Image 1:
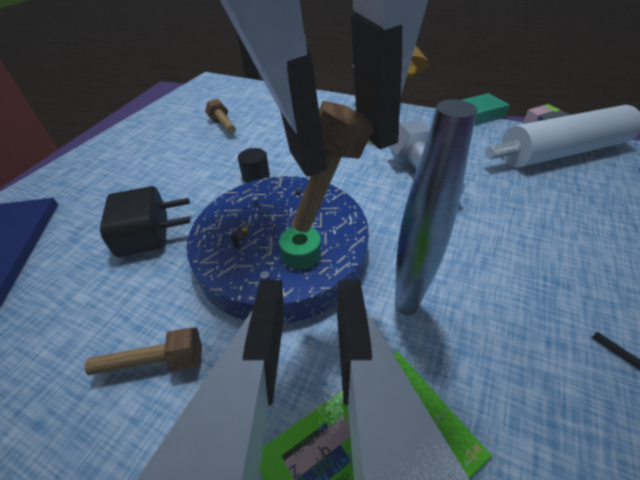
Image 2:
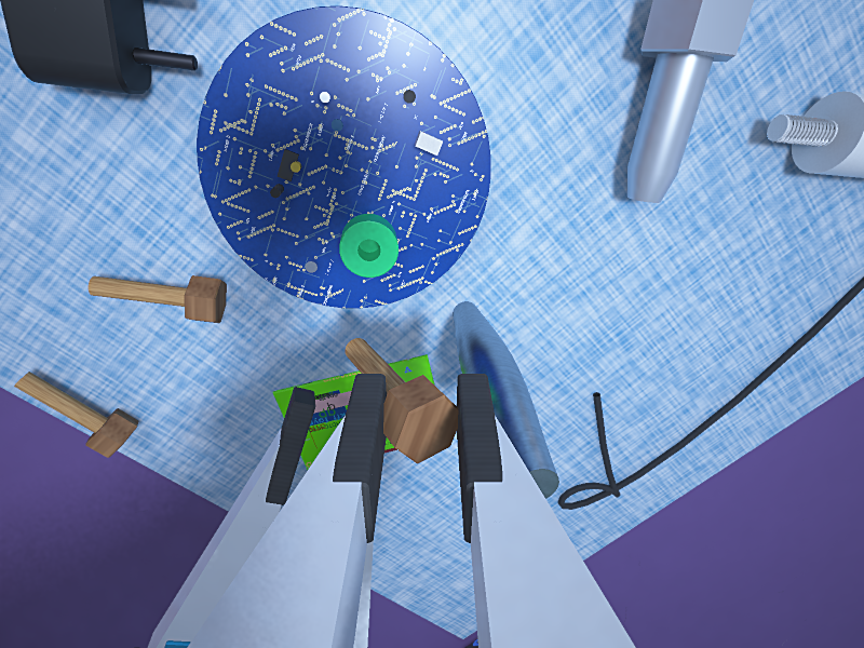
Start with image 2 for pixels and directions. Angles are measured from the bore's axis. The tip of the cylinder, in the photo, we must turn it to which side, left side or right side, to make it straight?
right
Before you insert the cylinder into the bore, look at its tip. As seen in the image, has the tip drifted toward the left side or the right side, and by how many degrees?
The left side, 24 degrees
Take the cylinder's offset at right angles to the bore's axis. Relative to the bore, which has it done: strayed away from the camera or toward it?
away
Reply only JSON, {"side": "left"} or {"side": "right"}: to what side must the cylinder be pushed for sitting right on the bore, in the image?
{"side": "right"}
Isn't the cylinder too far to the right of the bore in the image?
No
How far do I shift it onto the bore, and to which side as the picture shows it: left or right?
3.2 mm to the right
